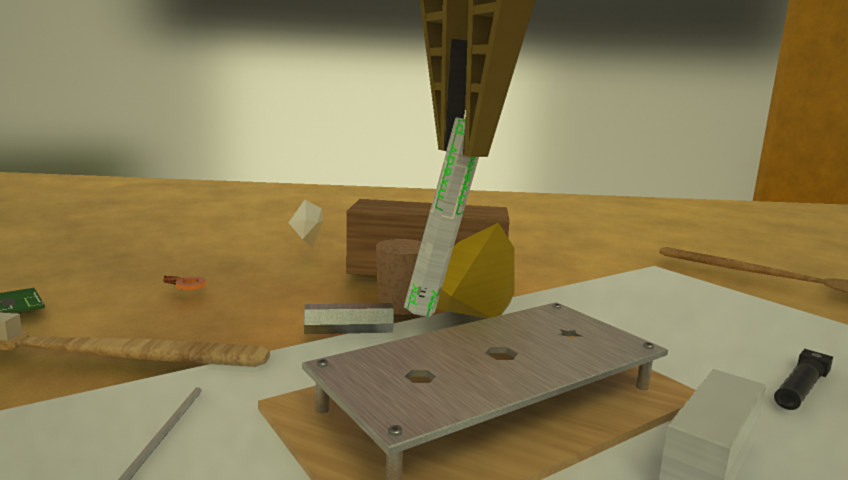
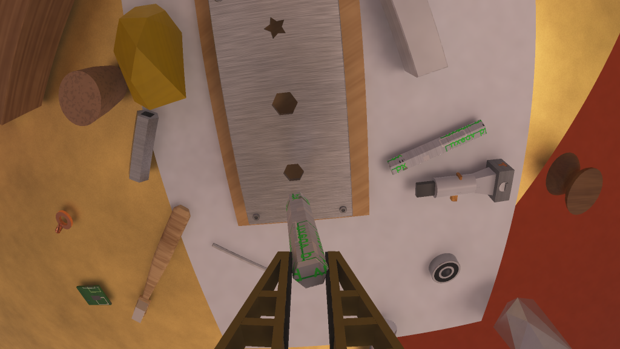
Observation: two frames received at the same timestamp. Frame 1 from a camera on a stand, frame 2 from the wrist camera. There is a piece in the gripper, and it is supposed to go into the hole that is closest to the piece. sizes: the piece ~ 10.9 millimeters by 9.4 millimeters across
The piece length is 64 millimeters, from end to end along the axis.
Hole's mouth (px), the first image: [420, 376]
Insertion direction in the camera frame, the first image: [-0.04, 0.97, 0.25]
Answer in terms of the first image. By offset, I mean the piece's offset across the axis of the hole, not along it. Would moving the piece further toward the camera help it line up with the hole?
No
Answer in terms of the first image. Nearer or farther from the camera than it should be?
nearer
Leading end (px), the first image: [419, 310]
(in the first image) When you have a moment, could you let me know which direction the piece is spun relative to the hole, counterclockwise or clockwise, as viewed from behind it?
Counterclockwise
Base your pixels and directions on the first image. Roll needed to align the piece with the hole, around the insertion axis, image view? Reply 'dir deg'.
cw 8
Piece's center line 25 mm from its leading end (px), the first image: [438, 239]
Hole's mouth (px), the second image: [293, 172]
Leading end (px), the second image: [297, 202]
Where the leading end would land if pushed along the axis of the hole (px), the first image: [416, 381]
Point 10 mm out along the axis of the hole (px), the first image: [421, 350]
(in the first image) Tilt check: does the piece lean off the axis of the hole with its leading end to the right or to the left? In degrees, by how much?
13 deg left
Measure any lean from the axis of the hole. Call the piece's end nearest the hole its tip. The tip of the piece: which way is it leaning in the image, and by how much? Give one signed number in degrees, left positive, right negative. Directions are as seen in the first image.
13°
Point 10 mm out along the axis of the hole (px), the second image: [292, 181]
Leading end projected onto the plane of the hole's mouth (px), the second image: [298, 177]
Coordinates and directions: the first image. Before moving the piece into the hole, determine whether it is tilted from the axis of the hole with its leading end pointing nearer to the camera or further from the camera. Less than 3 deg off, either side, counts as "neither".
neither
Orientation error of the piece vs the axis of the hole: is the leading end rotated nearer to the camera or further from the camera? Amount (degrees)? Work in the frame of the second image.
12 deg further
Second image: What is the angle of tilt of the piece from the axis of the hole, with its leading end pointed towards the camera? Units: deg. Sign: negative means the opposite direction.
-12
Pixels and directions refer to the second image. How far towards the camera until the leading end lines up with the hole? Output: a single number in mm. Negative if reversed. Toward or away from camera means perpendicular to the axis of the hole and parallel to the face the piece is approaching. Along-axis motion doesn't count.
2.7
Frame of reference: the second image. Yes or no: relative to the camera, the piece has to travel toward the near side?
Yes
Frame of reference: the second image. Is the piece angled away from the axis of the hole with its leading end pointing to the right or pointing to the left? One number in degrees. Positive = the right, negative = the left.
-4
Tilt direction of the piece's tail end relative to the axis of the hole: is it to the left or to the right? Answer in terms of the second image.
Right
